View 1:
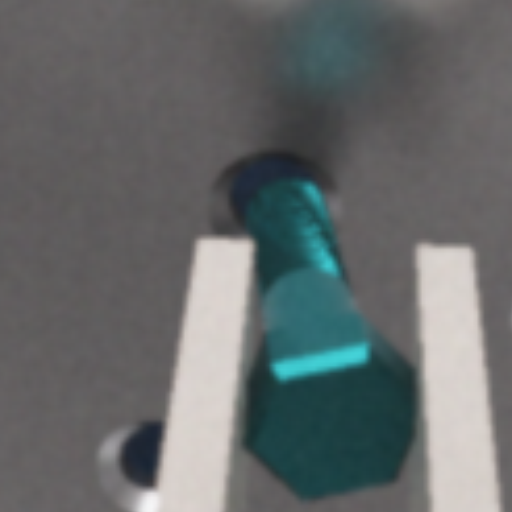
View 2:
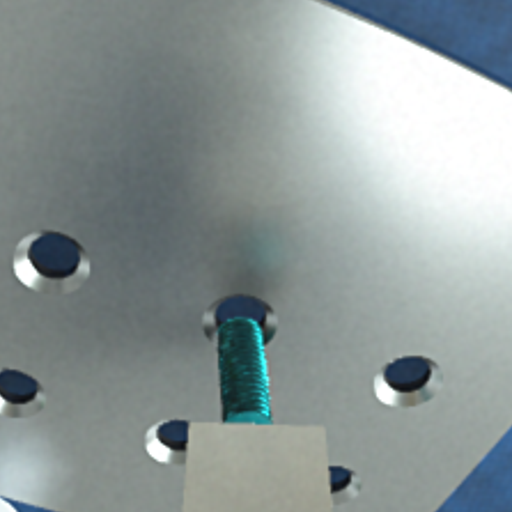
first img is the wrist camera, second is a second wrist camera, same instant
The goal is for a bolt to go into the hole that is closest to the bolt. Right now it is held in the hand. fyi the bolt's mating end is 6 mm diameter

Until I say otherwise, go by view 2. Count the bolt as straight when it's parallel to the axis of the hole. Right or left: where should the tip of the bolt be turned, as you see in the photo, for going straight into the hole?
right
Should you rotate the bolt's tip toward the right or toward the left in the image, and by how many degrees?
Toward the right, 5°
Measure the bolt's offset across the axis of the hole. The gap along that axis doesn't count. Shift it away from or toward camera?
Toward
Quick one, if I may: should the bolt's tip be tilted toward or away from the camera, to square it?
Away
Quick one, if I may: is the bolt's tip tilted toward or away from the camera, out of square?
Toward
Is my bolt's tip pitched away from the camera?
No.
